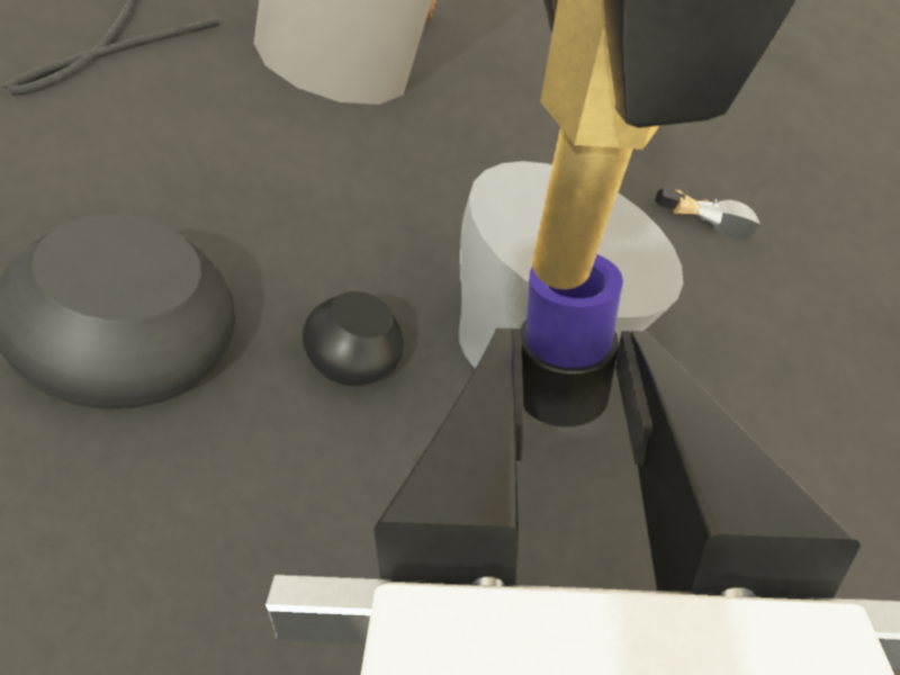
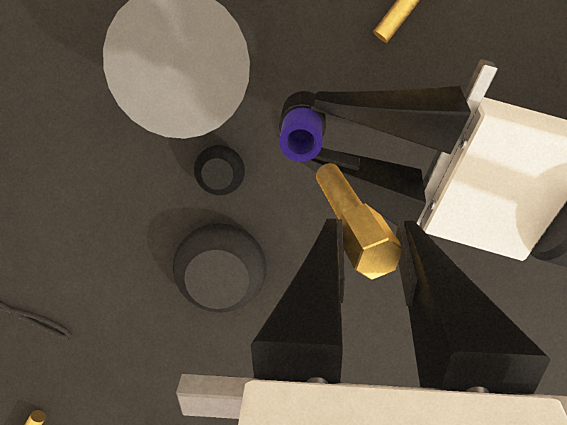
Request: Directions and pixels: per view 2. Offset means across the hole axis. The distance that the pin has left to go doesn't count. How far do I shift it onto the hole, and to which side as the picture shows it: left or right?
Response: 12.8 mm to the left

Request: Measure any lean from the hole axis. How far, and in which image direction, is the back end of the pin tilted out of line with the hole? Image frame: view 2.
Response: 17° to the right

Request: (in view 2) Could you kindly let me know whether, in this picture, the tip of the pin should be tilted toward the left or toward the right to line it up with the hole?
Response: The tip should be tilted toward the right.

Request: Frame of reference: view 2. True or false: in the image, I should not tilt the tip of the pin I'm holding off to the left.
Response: True

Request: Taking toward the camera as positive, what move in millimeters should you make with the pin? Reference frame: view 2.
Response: 7.6 mm

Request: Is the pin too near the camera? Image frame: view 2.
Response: No

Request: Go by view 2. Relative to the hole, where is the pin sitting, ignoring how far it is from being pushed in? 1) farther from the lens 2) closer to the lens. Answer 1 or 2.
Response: 1
